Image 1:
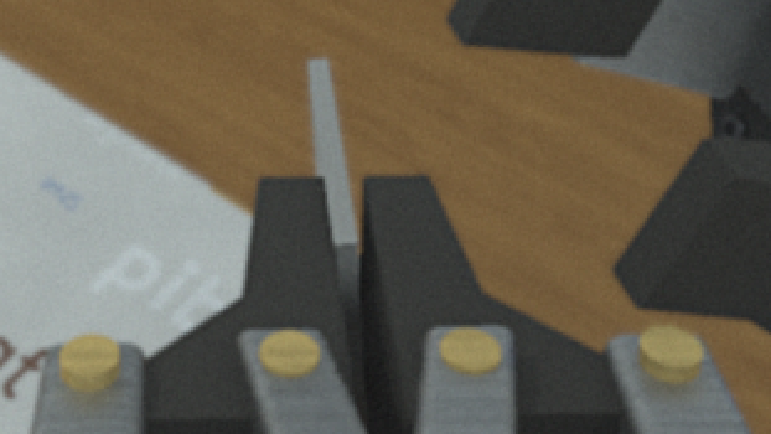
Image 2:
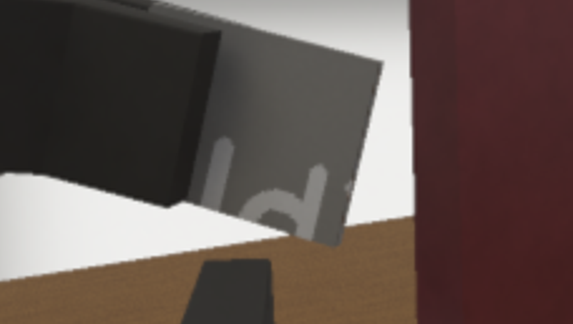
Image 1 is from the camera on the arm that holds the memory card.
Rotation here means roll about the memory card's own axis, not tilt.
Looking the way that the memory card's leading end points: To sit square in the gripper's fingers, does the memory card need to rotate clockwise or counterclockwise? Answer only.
Clockwise
